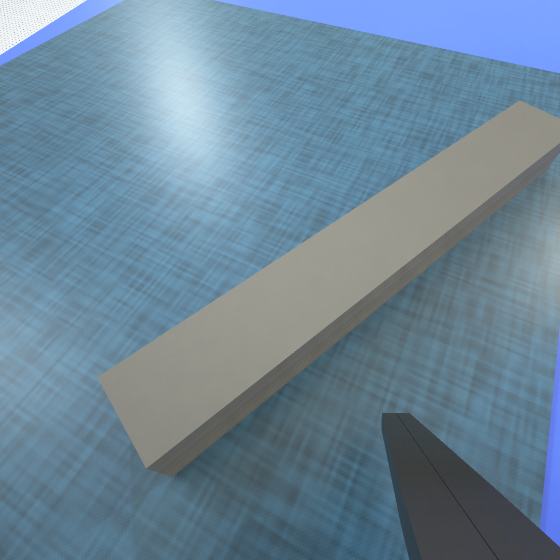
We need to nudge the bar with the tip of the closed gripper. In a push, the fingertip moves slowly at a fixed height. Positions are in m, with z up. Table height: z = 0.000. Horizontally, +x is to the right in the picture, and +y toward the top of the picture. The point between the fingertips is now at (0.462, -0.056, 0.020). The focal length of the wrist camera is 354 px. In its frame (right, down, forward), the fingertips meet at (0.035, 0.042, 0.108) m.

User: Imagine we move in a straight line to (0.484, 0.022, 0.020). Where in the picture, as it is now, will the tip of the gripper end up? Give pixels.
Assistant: (415, 226)

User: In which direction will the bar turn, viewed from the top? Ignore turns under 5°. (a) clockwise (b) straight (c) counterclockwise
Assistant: b
